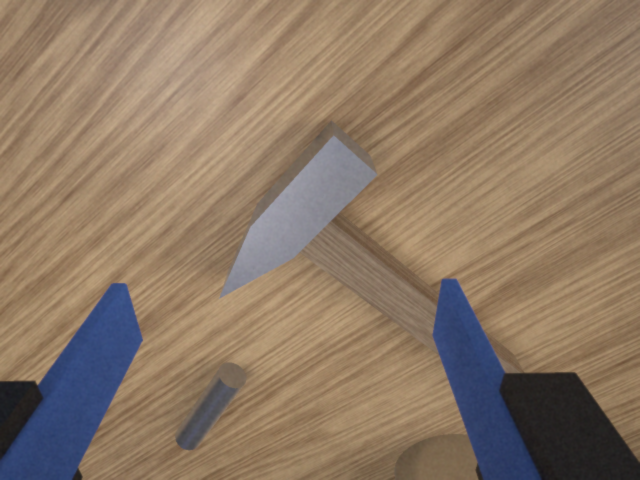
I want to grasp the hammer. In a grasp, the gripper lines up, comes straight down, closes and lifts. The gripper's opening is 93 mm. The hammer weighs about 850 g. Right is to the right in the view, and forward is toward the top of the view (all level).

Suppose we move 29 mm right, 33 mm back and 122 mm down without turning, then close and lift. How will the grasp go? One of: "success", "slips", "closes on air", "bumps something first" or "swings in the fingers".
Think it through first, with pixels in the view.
Open fingertips: (271, 223) and (424, 221)
Their height above the table: 17 mm
Way in: a finger hits the hammer at (269, 250).
Answer: bumps something first

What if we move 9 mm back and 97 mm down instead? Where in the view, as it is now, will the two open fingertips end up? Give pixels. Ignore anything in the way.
(209, 205) and (386, 203)

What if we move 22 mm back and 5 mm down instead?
(156, 352) and (423, 348)

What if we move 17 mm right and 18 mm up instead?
(172, 353) and (513, 348)

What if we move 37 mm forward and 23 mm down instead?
(139, 171) and (434, 168)

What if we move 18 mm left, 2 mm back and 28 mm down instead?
(117, 267) and (368, 263)

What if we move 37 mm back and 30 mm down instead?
(182, 335) and (405, 332)
